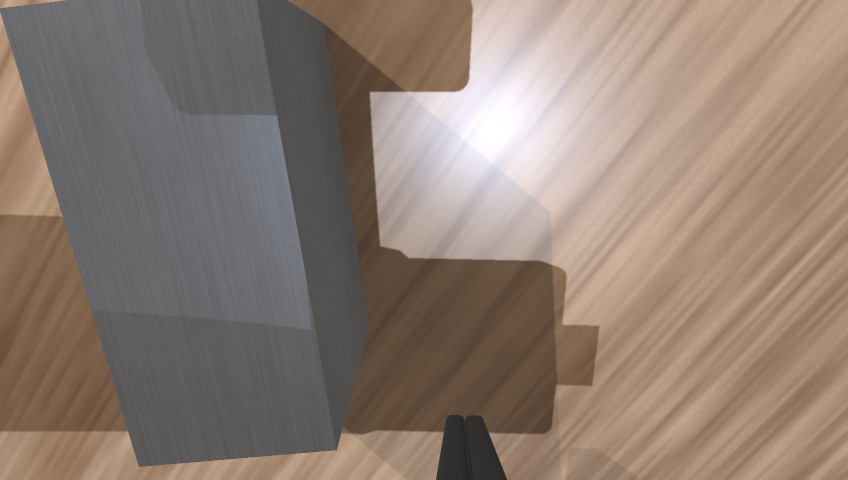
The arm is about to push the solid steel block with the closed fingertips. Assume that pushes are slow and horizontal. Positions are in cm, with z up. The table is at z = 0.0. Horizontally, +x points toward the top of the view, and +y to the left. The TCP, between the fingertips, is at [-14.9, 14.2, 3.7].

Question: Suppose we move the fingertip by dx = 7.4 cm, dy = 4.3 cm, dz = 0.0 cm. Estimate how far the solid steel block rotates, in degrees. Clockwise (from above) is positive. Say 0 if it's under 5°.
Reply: -9

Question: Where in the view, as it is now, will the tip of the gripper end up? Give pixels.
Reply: [260, 123]

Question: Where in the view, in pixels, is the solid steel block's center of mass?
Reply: [242, 217]

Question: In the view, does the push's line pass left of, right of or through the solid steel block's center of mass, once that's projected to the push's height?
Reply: Right of it

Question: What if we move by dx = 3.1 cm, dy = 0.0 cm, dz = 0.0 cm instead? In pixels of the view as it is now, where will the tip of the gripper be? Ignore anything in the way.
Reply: [466, 316]

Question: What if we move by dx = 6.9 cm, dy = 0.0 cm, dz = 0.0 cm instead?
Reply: [470, 149]
